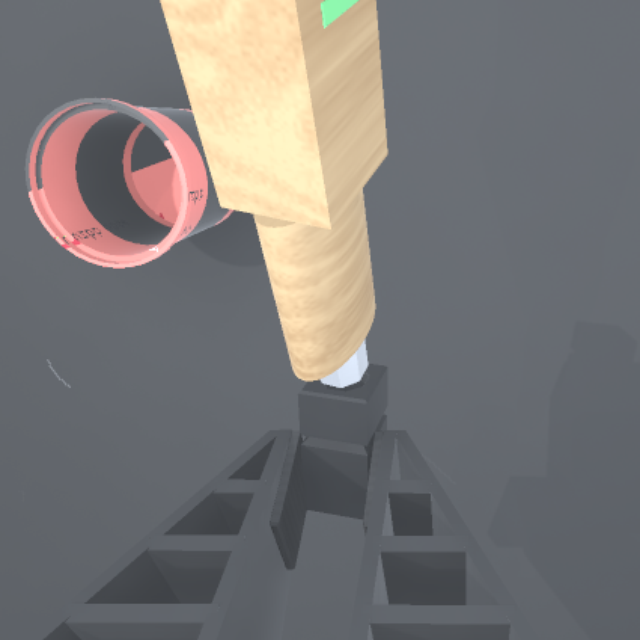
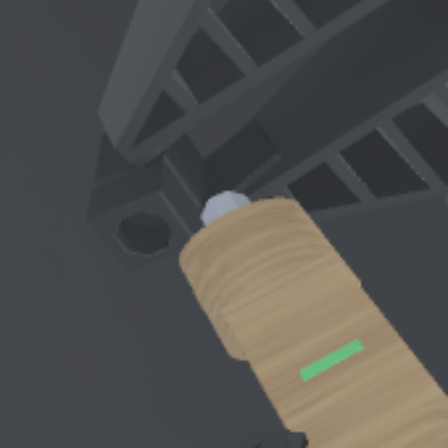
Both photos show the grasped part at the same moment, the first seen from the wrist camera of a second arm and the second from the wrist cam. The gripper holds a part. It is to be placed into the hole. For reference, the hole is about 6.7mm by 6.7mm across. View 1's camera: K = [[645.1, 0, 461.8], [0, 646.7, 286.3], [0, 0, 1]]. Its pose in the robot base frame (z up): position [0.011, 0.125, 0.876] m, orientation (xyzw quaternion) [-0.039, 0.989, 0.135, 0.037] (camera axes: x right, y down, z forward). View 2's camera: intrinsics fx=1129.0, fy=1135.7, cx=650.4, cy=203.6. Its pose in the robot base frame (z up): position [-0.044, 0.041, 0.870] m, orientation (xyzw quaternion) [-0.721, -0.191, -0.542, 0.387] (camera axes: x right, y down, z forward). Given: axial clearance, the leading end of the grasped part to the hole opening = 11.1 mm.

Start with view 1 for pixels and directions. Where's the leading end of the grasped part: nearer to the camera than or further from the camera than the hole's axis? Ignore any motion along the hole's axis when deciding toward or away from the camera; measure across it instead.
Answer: nearer
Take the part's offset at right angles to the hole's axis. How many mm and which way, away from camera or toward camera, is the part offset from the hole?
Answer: 16 mm toward the camera.
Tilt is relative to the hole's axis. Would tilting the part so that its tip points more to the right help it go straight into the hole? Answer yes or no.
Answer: no
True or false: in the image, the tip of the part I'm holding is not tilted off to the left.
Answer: True
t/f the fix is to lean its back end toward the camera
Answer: false
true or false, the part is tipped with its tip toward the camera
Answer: false
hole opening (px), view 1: (344, 377)
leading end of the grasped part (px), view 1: (342, 368)
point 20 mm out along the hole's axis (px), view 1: (341, 254)
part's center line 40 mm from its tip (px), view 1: (285, 45)
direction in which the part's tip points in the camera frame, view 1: [-0.01, 0.74, 0.67]
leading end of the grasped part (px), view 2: (226, 212)
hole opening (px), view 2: (144, 234)
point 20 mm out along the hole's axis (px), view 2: (133, 331)
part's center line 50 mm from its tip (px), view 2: (373, 432)
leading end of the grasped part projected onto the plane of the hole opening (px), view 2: (227, 165)
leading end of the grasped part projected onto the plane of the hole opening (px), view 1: (344, 442)
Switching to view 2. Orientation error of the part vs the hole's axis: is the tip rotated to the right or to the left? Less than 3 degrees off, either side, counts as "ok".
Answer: left
